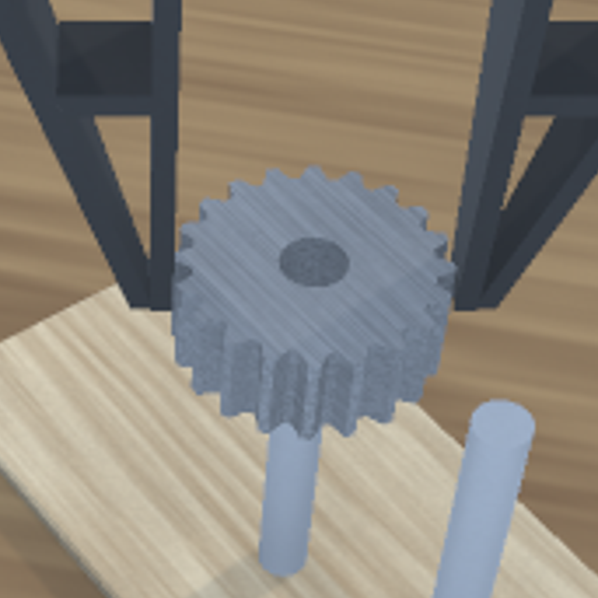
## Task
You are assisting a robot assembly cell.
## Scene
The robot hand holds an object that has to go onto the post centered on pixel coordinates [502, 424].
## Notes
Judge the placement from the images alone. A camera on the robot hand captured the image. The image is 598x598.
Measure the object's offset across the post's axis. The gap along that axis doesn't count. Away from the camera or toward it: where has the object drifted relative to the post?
Away from it

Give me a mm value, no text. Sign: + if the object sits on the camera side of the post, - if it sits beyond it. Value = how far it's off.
-4

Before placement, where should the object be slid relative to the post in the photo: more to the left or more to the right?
It should be slid more to the right.
